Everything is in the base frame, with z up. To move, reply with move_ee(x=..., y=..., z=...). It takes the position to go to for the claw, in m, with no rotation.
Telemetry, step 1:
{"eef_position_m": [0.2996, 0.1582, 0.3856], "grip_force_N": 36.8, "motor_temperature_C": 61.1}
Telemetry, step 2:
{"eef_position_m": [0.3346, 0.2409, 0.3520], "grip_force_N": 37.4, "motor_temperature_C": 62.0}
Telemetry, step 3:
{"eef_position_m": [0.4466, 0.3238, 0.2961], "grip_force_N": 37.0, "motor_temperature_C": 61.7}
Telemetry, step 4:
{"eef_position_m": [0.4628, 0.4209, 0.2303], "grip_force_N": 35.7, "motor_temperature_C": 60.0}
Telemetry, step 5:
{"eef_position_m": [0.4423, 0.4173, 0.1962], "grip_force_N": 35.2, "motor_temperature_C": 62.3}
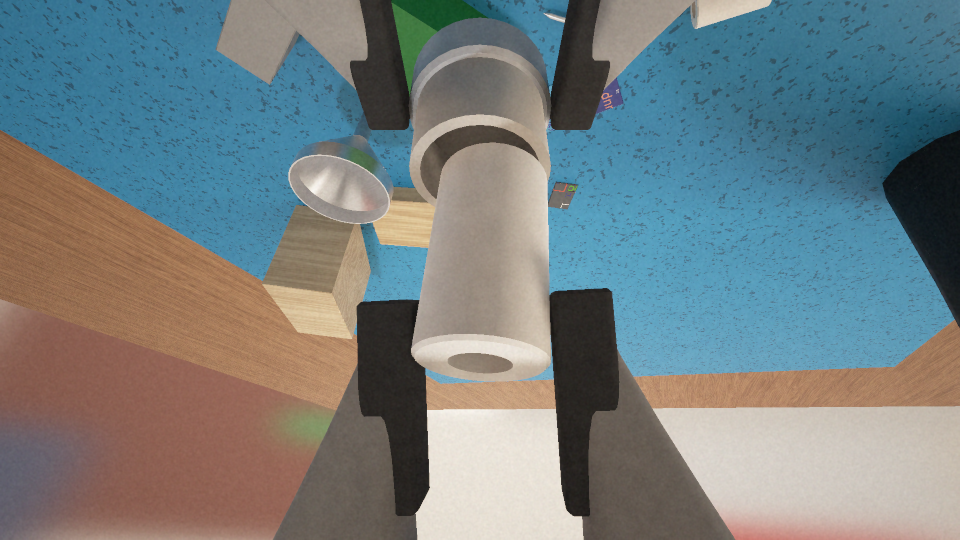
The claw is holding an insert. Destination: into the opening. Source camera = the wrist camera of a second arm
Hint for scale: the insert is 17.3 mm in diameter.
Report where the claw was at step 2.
[0.3346, 0.2409, 0.3520]
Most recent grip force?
35.2 N
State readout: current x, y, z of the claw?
[0.4423, 0.4173, 0.1962]
